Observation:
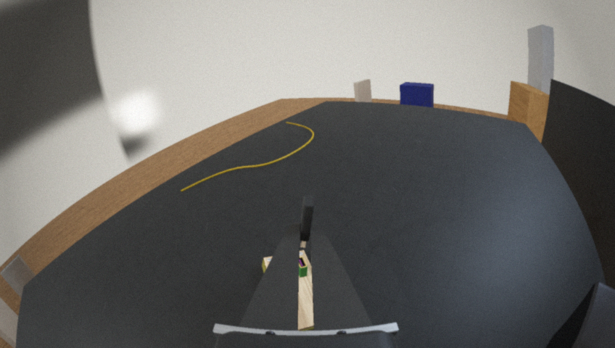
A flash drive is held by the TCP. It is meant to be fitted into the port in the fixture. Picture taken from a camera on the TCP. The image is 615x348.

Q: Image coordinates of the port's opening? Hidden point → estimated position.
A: [301, 262]
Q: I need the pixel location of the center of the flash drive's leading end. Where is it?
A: [303, 242]
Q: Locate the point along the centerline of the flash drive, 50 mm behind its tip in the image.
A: [308, 202]
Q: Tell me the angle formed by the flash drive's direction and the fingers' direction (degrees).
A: 80.8 deg
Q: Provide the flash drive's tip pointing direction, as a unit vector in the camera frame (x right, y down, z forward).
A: [-0.10, 0.86, 0.49]
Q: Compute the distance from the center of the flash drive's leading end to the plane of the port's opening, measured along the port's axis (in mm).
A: 25.4 mm
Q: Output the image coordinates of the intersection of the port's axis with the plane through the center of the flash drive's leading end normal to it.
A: [302, 244]
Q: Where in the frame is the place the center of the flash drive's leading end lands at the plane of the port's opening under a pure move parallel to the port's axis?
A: [302, 260]
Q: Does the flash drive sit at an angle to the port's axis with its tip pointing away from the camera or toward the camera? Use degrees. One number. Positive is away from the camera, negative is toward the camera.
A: 3.9
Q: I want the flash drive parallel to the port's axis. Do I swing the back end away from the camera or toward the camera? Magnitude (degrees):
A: Away, 3.9 deg
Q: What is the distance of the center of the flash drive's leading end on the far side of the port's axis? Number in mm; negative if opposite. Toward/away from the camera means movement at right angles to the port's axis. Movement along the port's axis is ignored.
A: 2.9
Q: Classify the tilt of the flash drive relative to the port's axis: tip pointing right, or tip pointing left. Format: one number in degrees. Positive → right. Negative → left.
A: -4.2
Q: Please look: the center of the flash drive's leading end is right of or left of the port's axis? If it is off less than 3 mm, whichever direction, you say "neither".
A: neither
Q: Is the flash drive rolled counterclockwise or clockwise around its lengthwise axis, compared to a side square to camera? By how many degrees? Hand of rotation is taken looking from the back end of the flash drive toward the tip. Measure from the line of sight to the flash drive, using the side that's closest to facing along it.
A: Unclear from this view: probably between 6.0 deg clockwise and 22.0 deg counterclockwise. A closer look or another angle would help.
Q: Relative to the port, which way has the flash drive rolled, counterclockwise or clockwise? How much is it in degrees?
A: Hard to tell from this view: somewhere between 38.0 deg clockwise and 10.0 deg clockwise. I'd look again from closer, or from another side.
